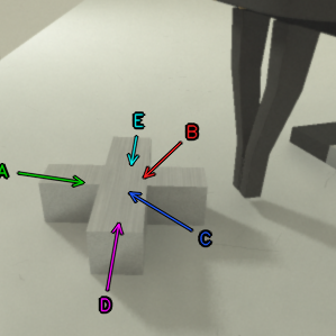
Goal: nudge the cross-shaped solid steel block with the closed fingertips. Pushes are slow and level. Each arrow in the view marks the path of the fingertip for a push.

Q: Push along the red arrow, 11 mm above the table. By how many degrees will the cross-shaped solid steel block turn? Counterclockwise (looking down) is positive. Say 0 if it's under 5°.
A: 10
